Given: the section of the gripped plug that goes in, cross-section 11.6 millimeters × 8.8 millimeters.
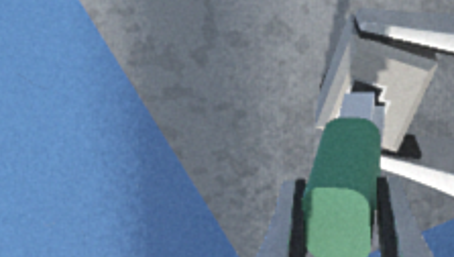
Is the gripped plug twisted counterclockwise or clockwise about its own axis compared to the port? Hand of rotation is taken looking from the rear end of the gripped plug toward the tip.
counterclockwise

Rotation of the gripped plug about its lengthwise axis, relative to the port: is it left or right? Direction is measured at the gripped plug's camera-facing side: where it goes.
left

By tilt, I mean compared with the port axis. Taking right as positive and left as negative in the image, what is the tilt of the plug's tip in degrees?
9°

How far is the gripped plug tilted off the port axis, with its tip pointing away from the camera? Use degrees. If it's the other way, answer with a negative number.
-1

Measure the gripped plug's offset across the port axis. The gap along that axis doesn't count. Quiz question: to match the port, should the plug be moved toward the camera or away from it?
Away from it
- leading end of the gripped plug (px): x=360, y=114
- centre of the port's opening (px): x=360, y=105
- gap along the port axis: 8.0 mm
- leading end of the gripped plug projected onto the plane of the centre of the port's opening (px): x=359, y=98
